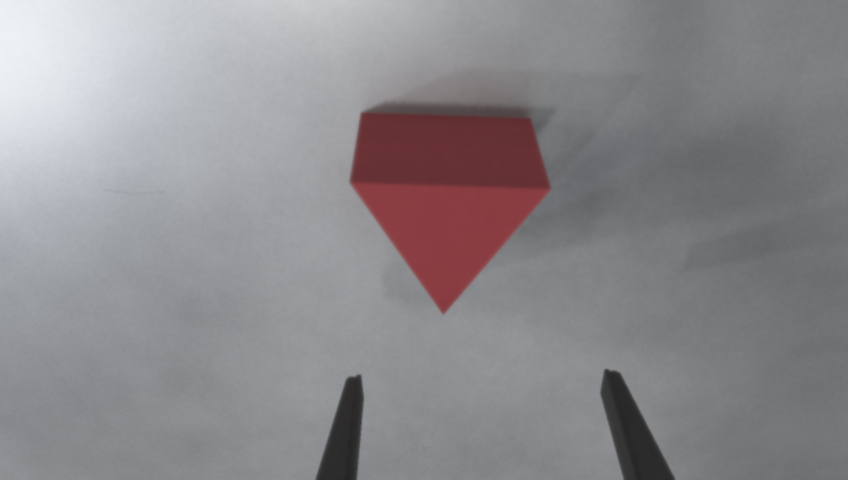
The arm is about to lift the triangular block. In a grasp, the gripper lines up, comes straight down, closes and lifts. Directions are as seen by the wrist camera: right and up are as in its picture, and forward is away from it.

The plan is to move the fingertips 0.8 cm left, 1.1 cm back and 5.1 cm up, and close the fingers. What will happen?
It's held firmly, and lifts cleanly.

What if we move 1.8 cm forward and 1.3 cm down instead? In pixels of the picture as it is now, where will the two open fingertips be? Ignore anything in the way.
(369, 420) and (583, 416)

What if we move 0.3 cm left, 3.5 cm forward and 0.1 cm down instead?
(362, 362) and (557, 358)
